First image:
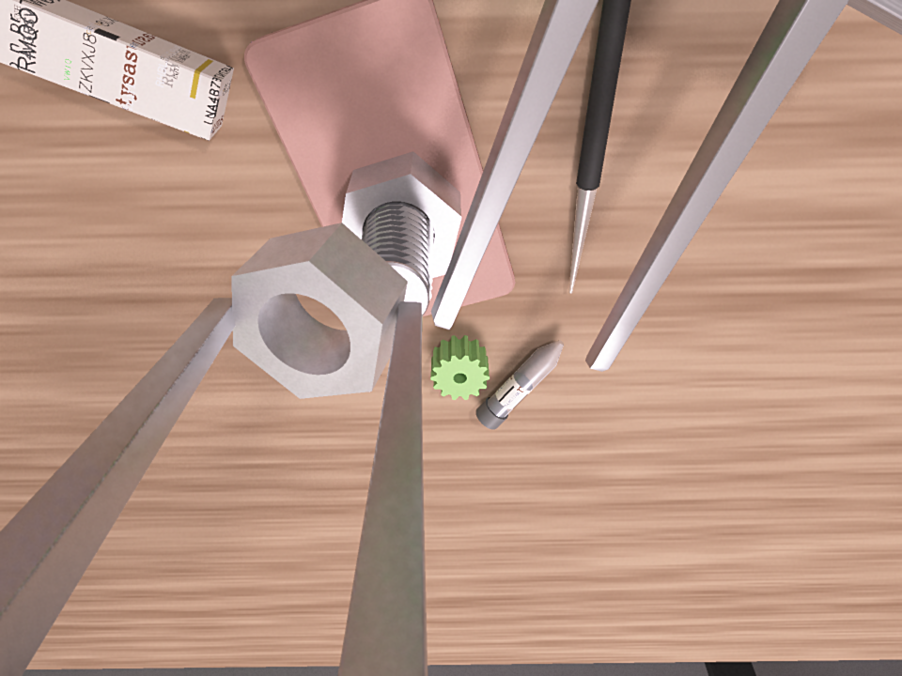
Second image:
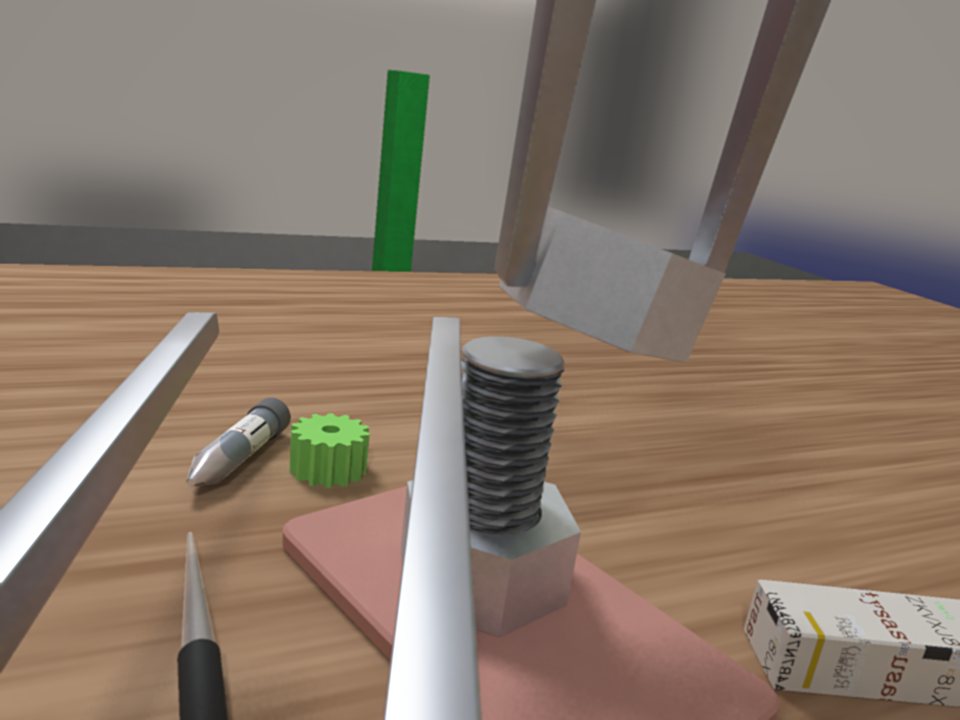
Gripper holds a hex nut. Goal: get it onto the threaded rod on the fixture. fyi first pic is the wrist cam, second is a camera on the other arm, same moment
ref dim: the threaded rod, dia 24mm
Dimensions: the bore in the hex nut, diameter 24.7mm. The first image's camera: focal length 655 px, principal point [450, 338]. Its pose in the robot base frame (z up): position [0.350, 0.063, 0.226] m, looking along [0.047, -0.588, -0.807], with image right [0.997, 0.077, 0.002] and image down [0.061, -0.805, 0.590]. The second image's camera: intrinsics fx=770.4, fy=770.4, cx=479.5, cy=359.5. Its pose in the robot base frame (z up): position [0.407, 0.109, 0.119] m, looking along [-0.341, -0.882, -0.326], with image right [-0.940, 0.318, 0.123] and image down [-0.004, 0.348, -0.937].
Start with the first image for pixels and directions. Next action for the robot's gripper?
Tilt the hex nut's rear end 14° to the right and 4° nearer to the camera, pivoting on its leading end. Move the hex nut 15 mm to the right and 4 mm further from the camera. Then guide it straight on.

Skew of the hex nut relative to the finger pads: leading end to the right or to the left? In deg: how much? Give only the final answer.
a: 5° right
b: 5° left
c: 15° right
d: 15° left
c
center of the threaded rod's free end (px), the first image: [389, 298]
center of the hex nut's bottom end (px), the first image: [335, 293]
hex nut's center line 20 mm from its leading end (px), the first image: [304, 334]
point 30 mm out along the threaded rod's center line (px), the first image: [381, 362]
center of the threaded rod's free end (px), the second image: [513, 352]
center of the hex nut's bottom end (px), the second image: [589, 324]
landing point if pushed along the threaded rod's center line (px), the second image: [582, 362]
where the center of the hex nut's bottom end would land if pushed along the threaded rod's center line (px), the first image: [340, 276]
